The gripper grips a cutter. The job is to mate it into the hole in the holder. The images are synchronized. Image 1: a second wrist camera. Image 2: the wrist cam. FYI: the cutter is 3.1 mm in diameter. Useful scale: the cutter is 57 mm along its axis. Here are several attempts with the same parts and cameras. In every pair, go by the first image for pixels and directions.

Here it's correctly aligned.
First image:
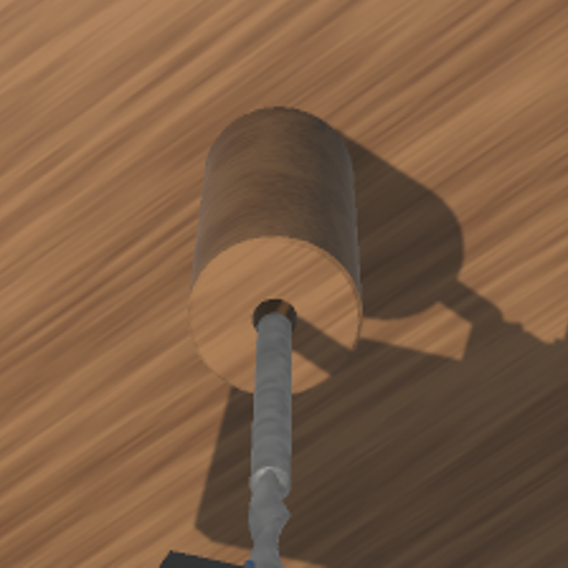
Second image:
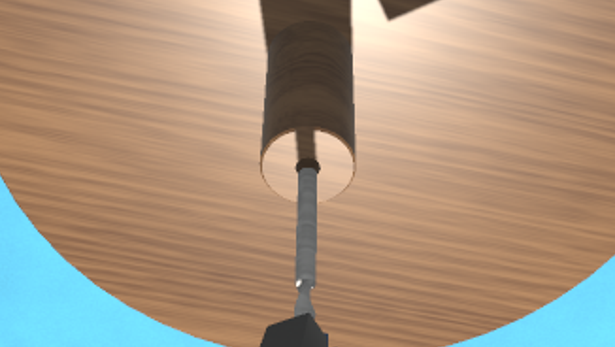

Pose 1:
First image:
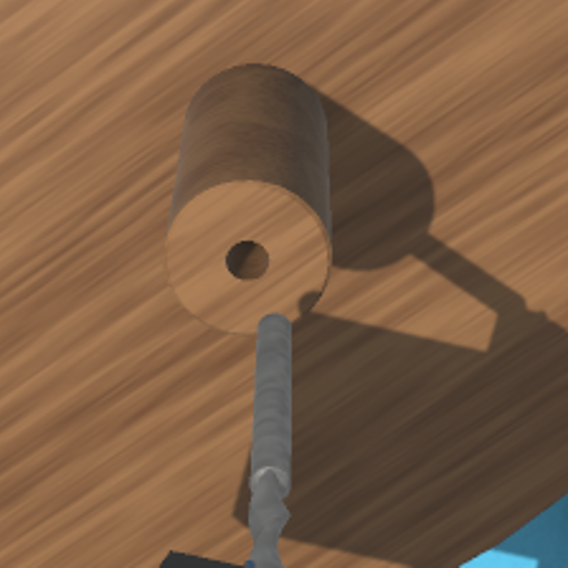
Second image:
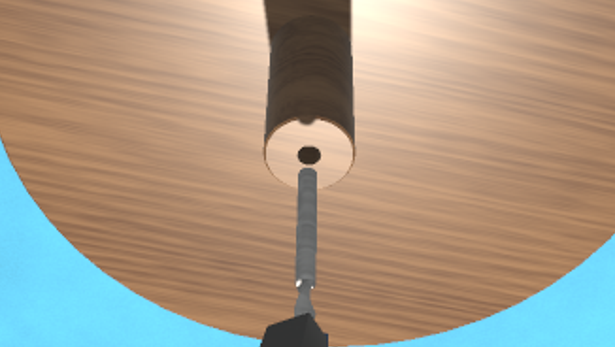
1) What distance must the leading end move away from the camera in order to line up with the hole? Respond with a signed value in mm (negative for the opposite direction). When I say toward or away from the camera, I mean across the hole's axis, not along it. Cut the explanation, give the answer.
-1.9

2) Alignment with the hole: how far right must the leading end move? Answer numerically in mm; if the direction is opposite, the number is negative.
-2.7

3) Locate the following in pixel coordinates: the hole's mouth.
[247, 260]

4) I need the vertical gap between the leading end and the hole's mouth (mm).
9.3

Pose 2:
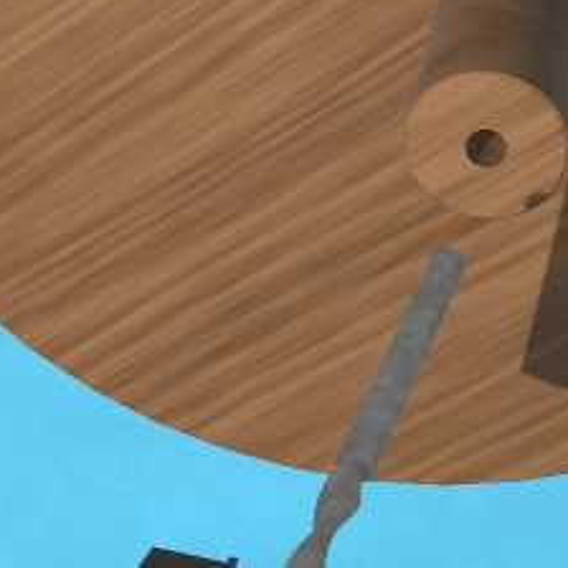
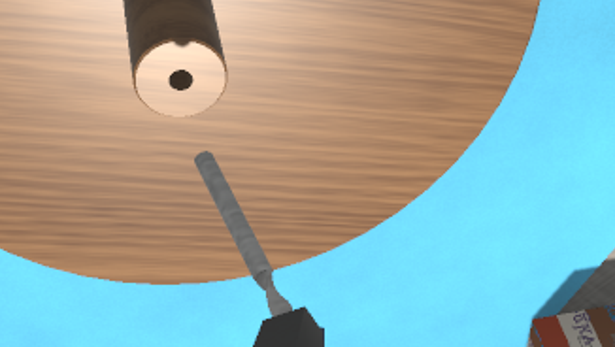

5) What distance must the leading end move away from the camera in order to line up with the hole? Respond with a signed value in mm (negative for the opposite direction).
-0.7

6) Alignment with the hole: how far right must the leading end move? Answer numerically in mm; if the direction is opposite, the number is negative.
+1.6

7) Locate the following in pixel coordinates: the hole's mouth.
[486, 148]

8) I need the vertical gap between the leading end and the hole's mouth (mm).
19.1

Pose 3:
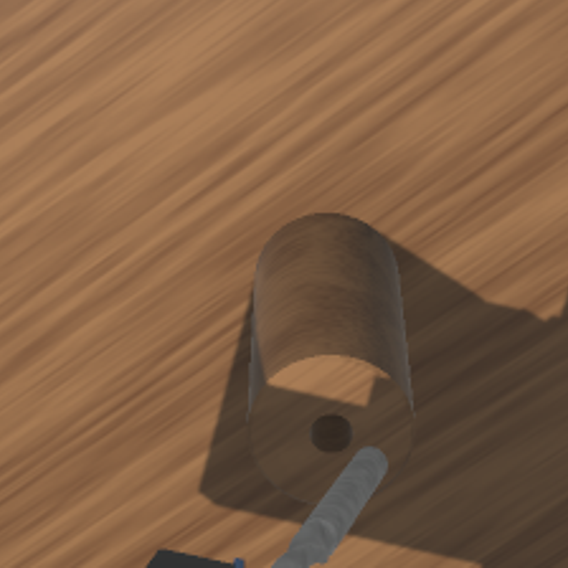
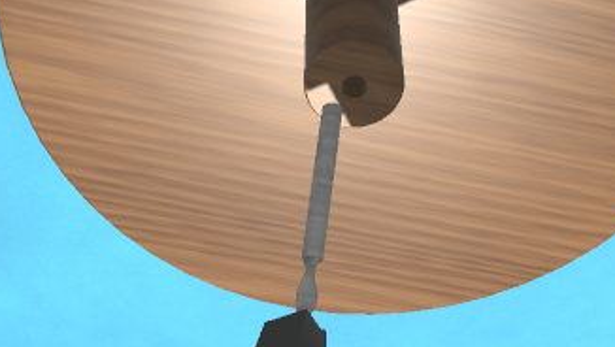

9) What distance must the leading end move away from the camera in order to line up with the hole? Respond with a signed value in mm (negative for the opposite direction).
+1.4

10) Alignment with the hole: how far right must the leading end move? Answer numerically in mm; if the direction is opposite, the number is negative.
-3.5

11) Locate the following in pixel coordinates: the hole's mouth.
[331, 433]

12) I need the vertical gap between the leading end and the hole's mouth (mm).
7.8
